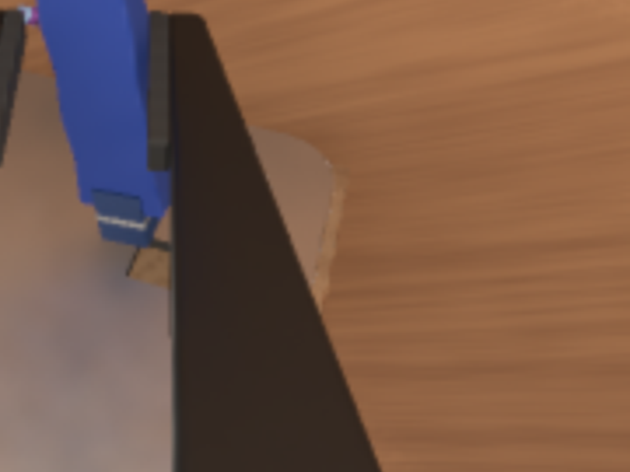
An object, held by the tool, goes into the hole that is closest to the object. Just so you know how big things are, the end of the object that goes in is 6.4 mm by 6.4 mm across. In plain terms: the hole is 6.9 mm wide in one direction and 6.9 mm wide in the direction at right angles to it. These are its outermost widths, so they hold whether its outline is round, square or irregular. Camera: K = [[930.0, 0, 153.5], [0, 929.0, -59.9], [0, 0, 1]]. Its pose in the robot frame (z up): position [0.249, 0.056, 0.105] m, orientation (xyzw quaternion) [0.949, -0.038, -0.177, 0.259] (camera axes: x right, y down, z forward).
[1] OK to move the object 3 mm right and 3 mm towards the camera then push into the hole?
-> Not yet. Tilt the object's rear end 9 degrees right and 4 degrees towards the camera, pivoting on its tip. Roll it 2 degrees counterclockwise, as seen from its rear end. Then make that move, and guide it straight in.
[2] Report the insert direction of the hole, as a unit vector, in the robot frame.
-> [-0.19, -0.98, 0.00]
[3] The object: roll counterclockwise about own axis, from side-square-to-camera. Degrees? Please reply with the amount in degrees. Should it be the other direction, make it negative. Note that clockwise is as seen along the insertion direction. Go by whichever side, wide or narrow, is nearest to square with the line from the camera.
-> -30
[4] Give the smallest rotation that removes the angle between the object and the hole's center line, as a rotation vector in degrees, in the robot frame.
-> [1, 0, -9]
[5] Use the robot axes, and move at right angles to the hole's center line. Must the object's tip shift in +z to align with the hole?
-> Yes
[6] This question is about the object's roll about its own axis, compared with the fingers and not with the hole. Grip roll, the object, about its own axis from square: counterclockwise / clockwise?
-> Clockwise
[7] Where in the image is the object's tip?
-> (134, 226)
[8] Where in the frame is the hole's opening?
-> (159, 262)
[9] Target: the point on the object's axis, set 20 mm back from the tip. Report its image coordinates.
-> (110, 104)
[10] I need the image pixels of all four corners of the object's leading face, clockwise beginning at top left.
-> (121, 204), (165, 212), (148, 249), (101, 240)
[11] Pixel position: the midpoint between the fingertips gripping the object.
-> (87, 22)
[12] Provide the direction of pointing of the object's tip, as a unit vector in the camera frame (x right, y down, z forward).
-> [0.13, 0.87, 0.48]
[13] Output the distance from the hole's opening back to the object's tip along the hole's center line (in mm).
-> 3
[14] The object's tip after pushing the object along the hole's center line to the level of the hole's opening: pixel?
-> (134, 243)
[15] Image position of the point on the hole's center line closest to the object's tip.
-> (159, 245)
